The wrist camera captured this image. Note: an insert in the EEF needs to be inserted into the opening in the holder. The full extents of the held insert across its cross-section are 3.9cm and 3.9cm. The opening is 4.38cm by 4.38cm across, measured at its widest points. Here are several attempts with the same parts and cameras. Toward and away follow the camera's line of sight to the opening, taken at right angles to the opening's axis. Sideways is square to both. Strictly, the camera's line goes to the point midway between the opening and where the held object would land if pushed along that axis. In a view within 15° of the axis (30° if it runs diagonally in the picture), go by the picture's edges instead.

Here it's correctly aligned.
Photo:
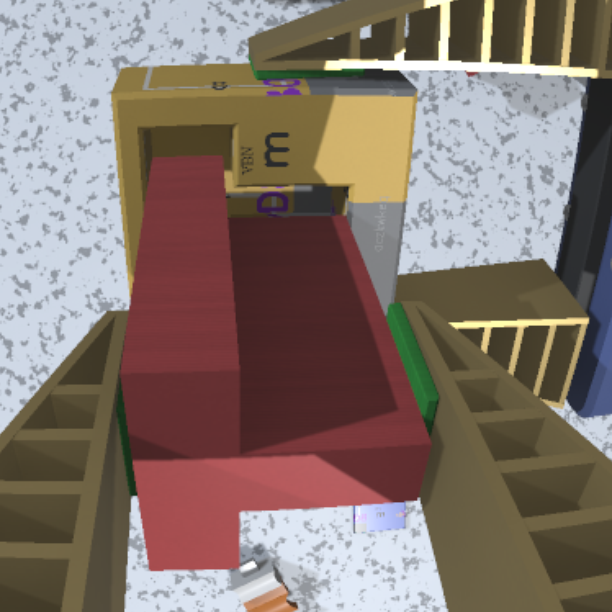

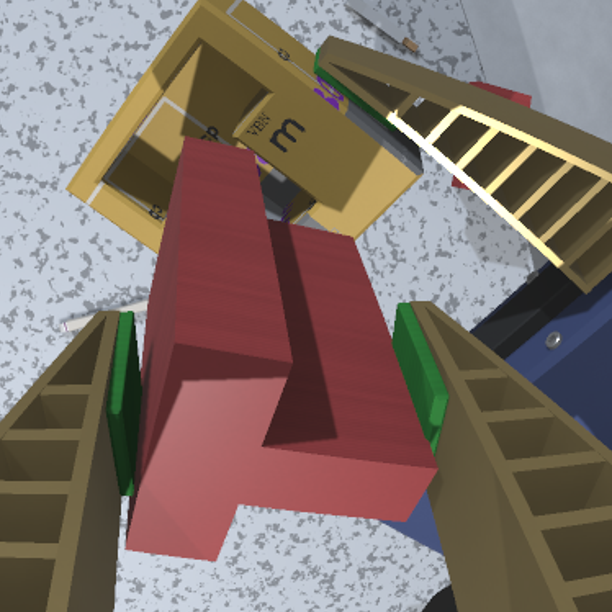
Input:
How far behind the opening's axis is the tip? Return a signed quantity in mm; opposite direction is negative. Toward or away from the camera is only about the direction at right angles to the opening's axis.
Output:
2.3
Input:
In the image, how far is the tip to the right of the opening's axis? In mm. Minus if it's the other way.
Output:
12.2
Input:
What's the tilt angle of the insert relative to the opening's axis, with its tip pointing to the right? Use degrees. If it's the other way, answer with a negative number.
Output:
-11
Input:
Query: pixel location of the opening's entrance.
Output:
(222, 171)
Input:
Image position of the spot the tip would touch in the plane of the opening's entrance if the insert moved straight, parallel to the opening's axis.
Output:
(269, 196)

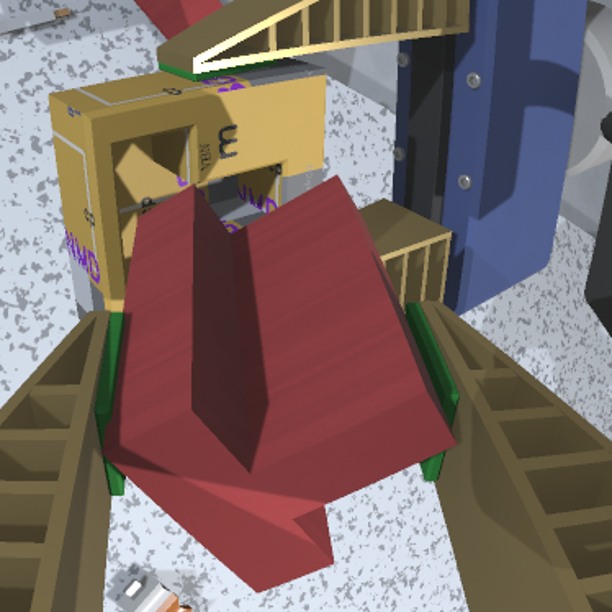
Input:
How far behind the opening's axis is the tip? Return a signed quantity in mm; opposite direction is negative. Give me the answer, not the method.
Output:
-1.0
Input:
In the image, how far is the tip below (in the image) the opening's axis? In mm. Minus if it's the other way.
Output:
-2.4
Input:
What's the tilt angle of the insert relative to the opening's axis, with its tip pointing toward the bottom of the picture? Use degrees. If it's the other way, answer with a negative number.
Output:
-21
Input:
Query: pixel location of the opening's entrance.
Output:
(208, 215)
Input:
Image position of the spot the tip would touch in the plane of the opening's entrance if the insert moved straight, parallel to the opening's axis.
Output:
(211, 205)

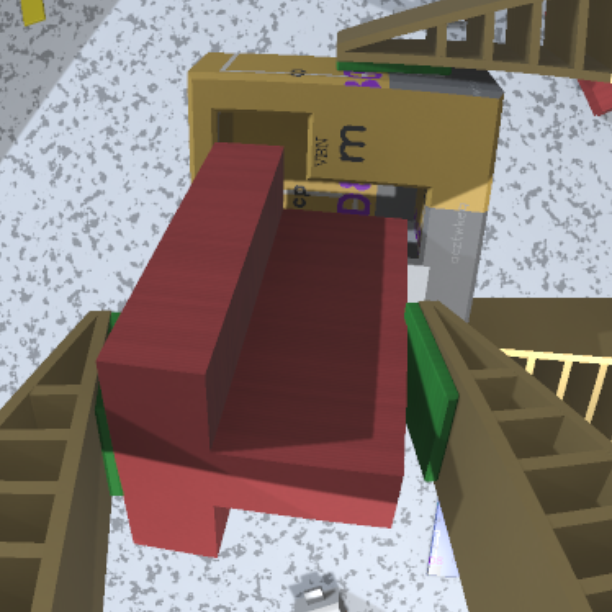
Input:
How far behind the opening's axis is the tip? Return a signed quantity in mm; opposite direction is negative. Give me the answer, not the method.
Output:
2.2
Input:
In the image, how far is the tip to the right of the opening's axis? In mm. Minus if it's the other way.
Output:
-1.5
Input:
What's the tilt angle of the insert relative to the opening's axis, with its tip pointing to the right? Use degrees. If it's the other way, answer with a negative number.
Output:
1
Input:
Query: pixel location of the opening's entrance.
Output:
(320, 218)
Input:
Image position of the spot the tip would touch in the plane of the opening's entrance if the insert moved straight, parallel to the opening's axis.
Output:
(311, 226)

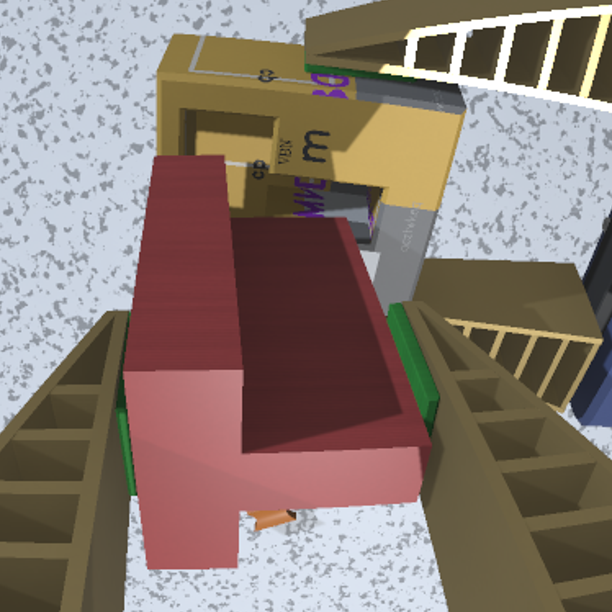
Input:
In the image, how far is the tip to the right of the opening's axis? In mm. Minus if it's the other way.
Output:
-5.3
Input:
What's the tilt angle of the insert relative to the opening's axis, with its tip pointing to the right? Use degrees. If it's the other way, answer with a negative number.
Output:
-7
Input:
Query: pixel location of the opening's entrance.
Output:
(280, 208)
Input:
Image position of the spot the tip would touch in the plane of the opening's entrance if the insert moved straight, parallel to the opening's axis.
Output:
(256, 206)

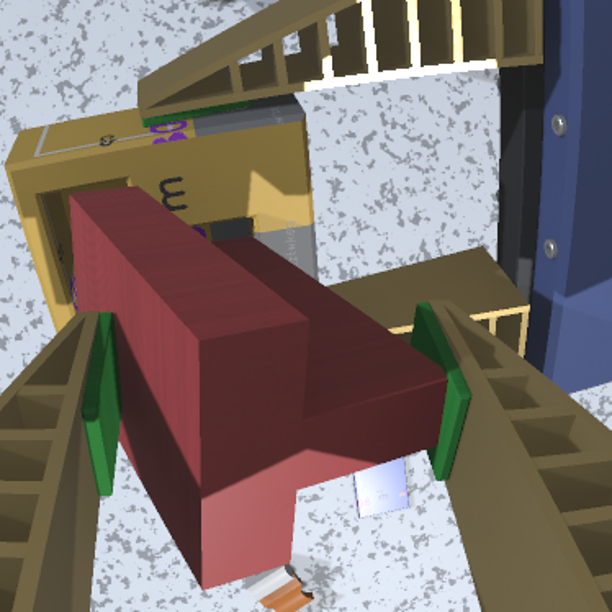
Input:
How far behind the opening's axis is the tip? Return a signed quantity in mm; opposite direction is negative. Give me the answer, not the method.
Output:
-4.1
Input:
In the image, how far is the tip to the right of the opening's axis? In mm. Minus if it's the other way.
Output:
1.4
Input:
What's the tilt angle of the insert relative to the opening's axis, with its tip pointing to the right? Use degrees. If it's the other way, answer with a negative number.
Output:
-18
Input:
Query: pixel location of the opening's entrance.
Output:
(160, 266)
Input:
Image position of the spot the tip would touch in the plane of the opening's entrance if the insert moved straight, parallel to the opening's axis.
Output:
(165, 250)
